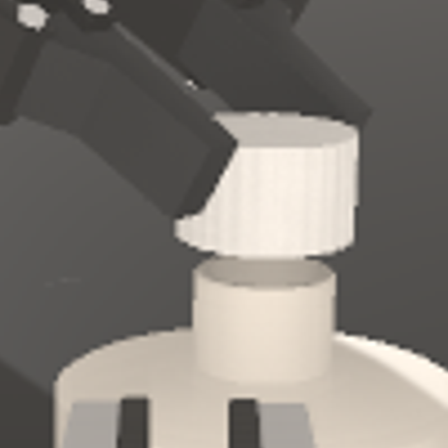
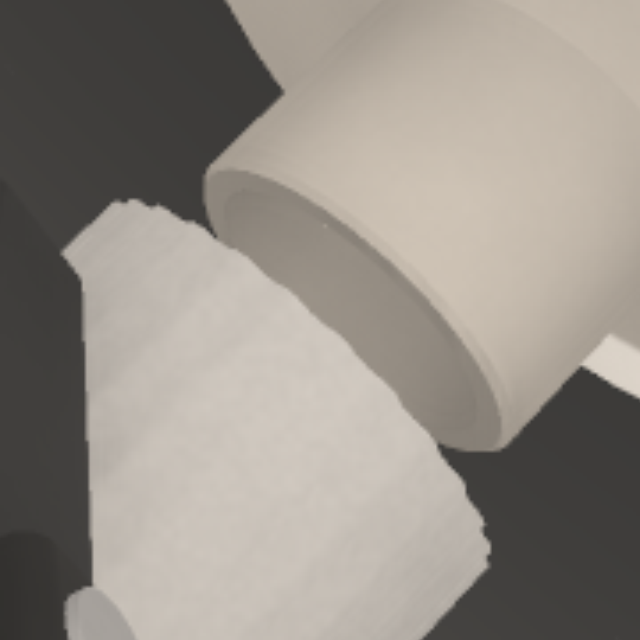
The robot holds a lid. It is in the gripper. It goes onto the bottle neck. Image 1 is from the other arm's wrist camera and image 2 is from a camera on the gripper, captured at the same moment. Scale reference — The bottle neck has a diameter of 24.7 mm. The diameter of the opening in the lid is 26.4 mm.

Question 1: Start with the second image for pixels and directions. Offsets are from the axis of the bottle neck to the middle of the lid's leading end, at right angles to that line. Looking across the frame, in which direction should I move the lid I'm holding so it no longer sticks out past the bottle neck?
To the left.

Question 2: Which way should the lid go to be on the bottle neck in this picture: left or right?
left
